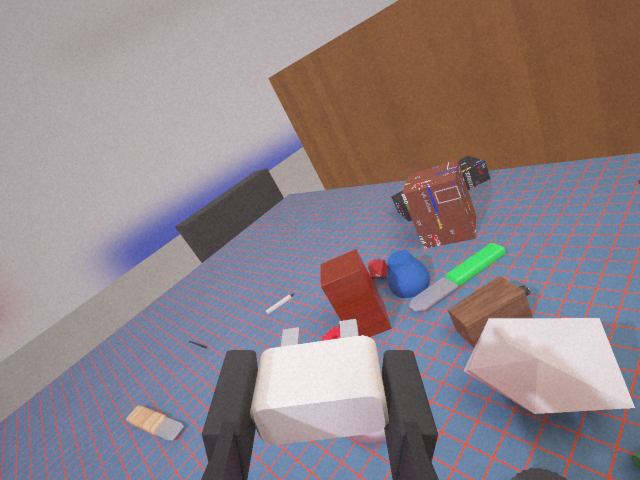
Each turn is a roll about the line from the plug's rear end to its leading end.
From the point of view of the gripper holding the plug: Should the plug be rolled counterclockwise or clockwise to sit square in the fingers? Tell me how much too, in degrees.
Clockwise, 11°

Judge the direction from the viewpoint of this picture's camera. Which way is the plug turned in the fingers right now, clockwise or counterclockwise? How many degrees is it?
Counterclockwise, 11°

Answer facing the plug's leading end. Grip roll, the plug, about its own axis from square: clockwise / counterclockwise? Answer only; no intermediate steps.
Clockwise

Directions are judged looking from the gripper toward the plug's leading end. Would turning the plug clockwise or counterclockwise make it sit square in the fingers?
Clockwise
